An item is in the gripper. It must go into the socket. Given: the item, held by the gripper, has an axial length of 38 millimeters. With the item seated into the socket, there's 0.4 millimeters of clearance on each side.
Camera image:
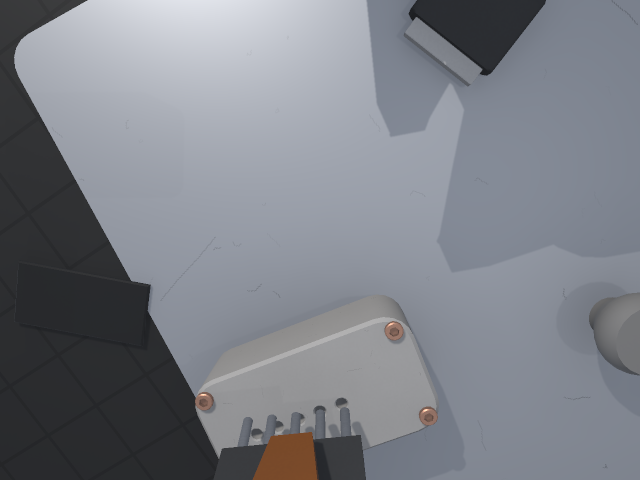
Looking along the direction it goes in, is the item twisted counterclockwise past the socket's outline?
No.
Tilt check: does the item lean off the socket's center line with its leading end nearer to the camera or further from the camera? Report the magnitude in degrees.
Nearer, 10.2 degrees
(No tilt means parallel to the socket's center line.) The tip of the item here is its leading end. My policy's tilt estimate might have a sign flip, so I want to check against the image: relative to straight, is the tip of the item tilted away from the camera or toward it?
The tip is tilted toward the camera.
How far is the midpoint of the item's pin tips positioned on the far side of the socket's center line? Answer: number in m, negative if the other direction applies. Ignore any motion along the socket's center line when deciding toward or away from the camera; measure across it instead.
-0.0056
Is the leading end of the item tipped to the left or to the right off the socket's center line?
Left
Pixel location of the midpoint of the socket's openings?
[298, 419]
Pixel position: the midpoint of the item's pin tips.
[296, 415]
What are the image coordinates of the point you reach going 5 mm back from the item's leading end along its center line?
[295, 427]
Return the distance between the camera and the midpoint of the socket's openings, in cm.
16.8 cm
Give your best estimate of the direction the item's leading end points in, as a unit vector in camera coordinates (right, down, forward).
[0.01, -0.34, 0.94]
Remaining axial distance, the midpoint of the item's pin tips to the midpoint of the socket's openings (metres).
0.0073 m
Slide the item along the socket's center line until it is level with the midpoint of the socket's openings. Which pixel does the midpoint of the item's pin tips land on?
[298, 404]
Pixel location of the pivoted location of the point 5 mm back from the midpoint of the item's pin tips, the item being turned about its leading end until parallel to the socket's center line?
[294, 424]
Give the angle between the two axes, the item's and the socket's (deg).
10.8 degrees
